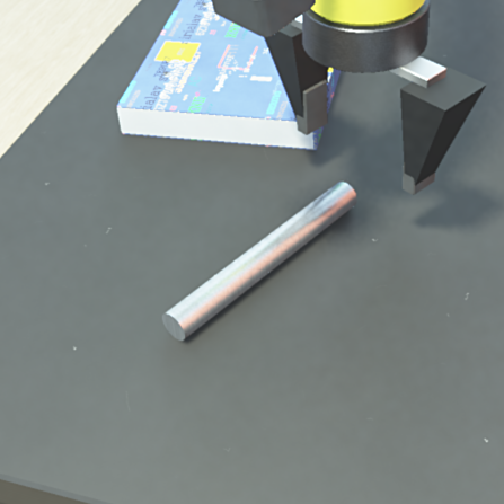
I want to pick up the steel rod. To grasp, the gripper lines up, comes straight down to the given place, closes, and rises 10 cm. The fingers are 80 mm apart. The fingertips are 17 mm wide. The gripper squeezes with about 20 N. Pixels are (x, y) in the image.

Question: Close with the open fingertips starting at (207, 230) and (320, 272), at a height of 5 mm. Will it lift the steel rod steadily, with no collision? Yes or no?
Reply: Yes
